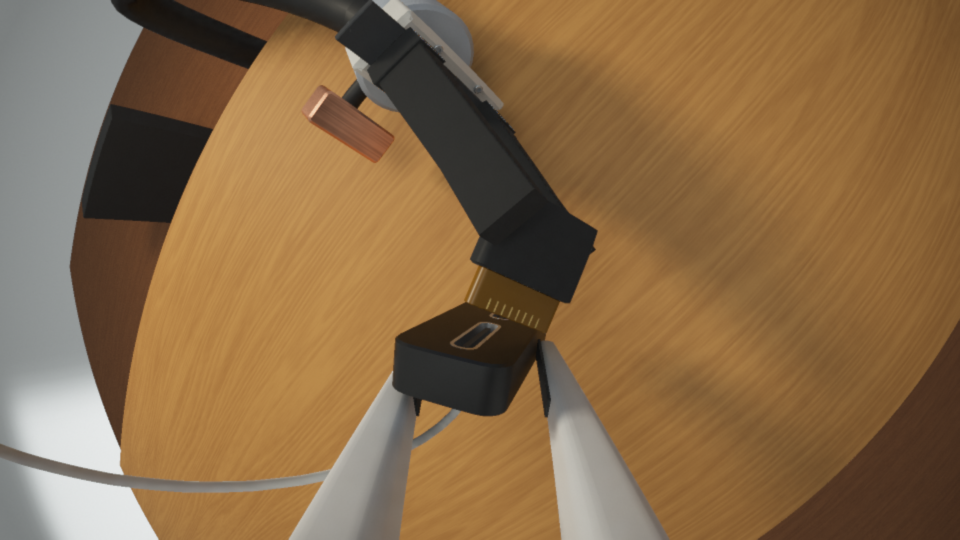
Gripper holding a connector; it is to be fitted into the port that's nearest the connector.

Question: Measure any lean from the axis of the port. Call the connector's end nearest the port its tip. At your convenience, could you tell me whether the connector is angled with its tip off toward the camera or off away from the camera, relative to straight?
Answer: Toward

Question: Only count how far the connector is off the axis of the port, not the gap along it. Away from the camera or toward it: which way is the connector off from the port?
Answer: toward

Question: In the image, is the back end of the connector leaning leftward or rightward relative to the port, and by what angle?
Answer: Rightward, 15°

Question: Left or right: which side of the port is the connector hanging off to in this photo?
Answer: right

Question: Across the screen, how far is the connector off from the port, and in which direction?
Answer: 8.6 mm to the right

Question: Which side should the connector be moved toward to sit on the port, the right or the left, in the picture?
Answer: left
